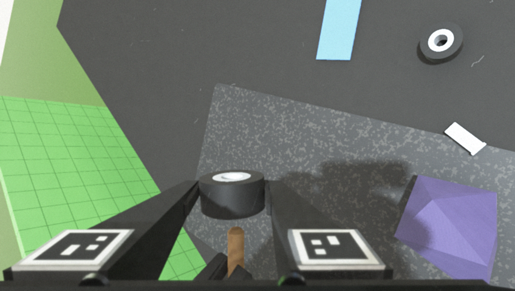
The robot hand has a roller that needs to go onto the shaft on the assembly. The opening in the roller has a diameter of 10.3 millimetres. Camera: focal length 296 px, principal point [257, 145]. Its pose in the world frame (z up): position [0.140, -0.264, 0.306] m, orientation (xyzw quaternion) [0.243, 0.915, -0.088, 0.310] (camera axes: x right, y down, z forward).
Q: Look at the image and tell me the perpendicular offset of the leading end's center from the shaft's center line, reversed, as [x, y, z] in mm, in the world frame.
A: [-2.3, 1.8, 1.5]
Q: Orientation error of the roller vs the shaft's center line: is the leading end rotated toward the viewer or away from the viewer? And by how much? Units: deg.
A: 0°
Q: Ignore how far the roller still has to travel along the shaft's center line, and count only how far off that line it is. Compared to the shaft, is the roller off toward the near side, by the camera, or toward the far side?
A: Toward the far side, 3.1 mm.
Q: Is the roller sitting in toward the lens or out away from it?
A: out
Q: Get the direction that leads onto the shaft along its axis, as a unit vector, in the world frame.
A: [0.56, 0.82, -0.11]
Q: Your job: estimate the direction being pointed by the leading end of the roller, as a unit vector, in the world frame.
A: [0.54, 0.83, -0.14]
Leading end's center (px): [233, 208]
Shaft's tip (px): [235, 228]
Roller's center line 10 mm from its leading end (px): [232, 188]
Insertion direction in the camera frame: [0.00, 0.99, 0.12]
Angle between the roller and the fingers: 92°
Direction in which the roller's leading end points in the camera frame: [0.04, 0.99, 0.13]
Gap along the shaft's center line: 0.0087 m
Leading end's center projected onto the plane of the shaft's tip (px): [233, 225]
